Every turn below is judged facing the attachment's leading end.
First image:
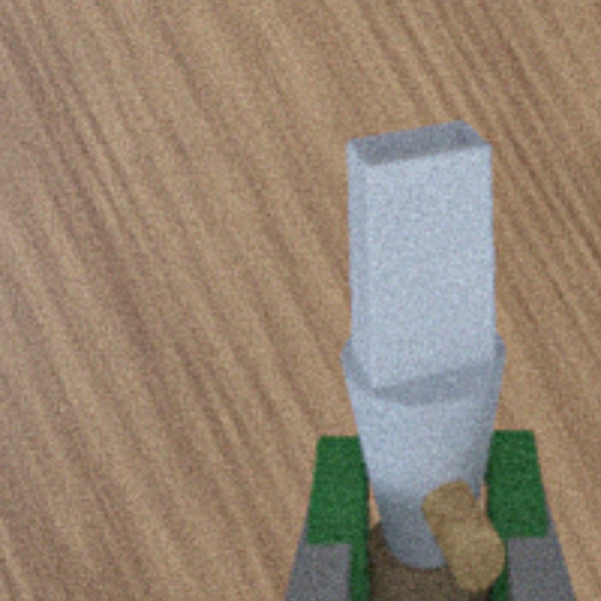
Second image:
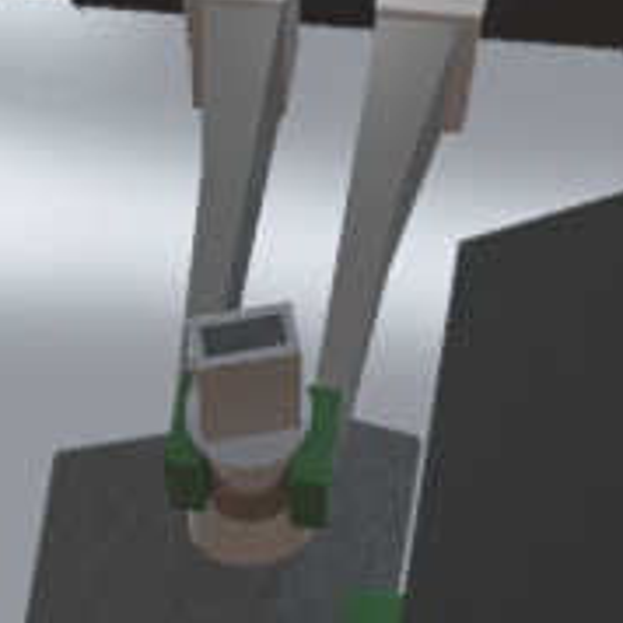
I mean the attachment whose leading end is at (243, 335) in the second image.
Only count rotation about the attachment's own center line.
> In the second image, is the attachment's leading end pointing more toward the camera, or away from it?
Toward

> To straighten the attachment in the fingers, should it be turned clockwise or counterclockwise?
Clockwise
